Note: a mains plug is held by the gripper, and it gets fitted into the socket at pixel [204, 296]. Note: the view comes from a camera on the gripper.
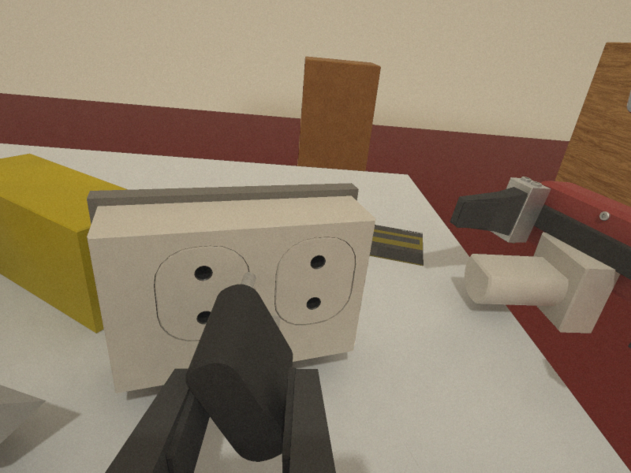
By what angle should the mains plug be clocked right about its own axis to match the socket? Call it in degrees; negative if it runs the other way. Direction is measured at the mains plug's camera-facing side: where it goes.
29

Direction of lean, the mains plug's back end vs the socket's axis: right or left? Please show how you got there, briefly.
Leading end at (262, 298)
50 mm back along its center line: (238, 414)
If it were straight, that would be at (304, 417)
The difference has a component of 64.1 px left
At about 4.28 px/mm, that's 64.1 / 4.28 = 15.0 mm
Its back end leans asin(15.0 / 50) = 17° that way, so its leading end points right
So: Left

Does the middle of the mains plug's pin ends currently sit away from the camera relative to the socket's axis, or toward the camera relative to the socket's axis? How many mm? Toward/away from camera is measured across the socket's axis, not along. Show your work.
Leading end at (262, 298), socket at (204, 296)
Gap along the axis ≈ 7.9 mm
Pushed straight in, it lands at (257, 286)
Its miss has a component of 4.6 px away from the camera
Scale that way ≈ 2.27 px/mm
Offset = 4.6 / 2.27 = 2.0 mm
So: Away, 2.0 mm

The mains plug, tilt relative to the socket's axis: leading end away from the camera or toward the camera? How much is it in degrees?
Away, 7°

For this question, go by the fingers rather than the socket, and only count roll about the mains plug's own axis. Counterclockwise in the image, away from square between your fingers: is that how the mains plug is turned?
Yes
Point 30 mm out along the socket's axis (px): (213, 356)
